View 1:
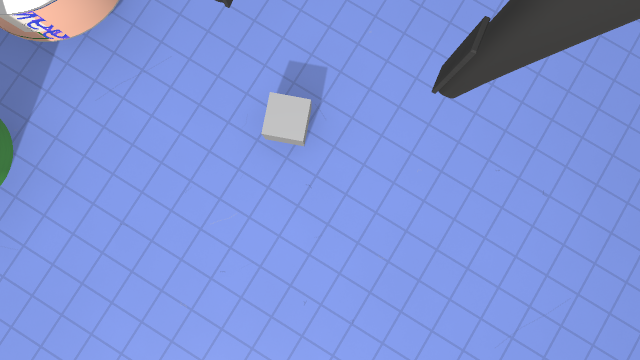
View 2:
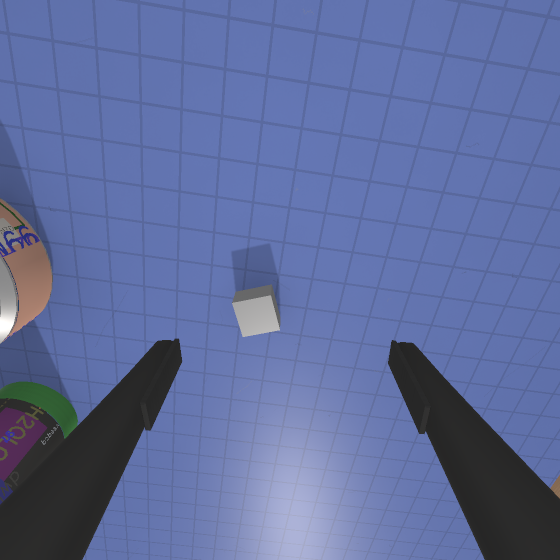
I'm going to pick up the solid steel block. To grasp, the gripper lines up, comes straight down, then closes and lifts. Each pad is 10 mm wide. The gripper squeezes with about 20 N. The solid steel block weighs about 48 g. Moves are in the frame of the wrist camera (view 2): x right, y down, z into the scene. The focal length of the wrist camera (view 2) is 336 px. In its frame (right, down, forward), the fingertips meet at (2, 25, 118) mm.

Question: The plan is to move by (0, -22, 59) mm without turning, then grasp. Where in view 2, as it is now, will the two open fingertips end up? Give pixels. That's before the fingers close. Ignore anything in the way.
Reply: (213, 284) and (352, 285)

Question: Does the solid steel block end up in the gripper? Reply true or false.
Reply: false
